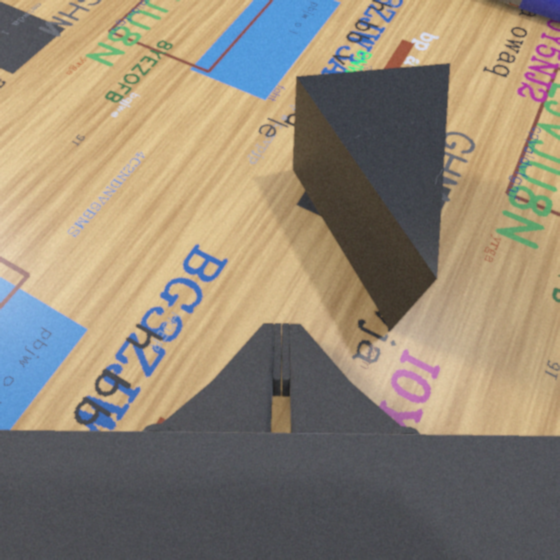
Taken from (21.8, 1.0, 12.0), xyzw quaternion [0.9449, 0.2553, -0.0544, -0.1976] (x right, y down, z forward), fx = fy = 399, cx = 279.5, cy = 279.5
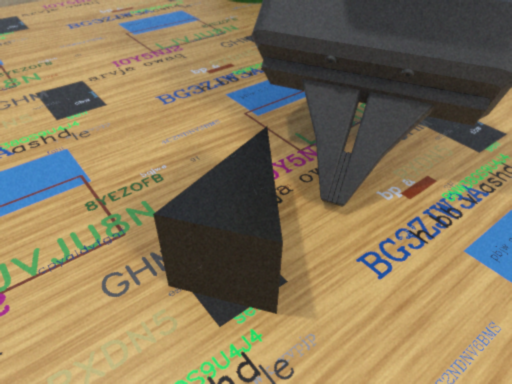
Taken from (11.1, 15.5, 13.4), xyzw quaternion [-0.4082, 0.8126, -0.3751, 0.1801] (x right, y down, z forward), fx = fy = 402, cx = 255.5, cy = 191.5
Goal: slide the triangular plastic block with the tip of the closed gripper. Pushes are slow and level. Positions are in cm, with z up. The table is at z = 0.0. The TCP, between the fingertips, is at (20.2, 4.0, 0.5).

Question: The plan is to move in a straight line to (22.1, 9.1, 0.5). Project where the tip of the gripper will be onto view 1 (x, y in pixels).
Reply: (409, 230)

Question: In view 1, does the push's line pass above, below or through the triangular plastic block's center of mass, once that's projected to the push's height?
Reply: Below it

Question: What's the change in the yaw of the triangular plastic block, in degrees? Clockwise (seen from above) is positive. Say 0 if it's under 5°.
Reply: -42
